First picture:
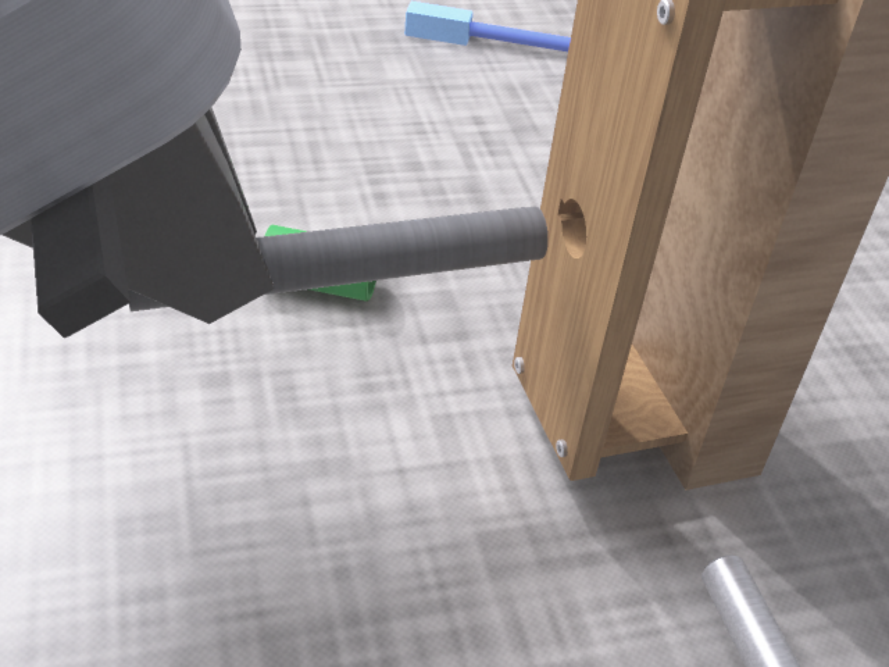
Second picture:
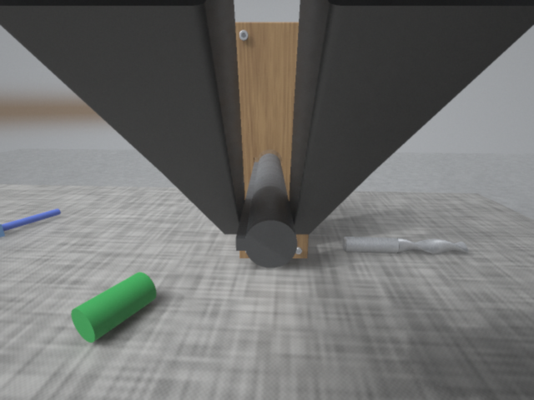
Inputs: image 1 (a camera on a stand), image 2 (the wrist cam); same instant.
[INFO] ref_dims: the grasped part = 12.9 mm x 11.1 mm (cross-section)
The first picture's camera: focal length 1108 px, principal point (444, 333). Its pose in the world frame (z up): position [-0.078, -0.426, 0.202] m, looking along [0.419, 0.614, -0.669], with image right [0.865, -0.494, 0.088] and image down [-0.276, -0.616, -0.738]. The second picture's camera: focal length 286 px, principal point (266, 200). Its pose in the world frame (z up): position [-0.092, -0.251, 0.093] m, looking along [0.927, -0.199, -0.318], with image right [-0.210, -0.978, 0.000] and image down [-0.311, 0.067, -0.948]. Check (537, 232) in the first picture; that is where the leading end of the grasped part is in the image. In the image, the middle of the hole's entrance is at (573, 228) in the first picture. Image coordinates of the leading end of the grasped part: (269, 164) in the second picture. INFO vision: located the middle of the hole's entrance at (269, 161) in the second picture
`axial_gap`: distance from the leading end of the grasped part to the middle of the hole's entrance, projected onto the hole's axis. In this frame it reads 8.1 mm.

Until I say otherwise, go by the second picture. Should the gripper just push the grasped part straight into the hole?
Yes. It's lined up and straight, so guide it straight in.
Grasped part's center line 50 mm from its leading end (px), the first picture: (300, 261)
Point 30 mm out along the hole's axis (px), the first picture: (437, 245)
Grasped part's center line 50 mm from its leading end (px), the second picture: (270, 196)
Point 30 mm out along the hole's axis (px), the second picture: (270, 175)
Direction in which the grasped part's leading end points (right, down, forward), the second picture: [0.01, -0.32, 0.95]
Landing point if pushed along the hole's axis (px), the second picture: (269, 161)
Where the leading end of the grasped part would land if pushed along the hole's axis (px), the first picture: (573, 228)
